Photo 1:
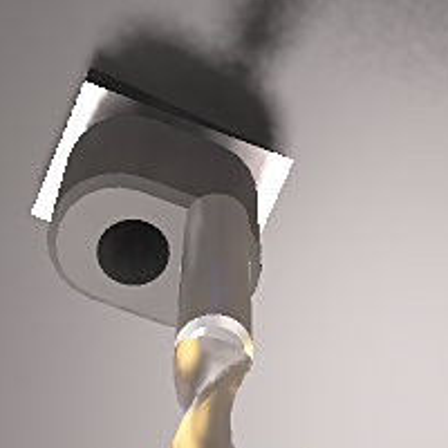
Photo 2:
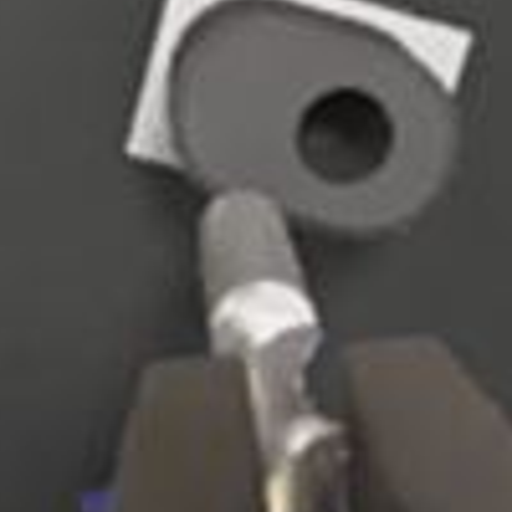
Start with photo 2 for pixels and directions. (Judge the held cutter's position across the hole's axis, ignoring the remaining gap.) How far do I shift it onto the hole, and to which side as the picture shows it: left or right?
12.3 mm to the right
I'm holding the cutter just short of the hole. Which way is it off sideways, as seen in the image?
Left.
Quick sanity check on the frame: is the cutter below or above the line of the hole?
Below
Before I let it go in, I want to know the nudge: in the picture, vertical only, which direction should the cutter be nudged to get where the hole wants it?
Up
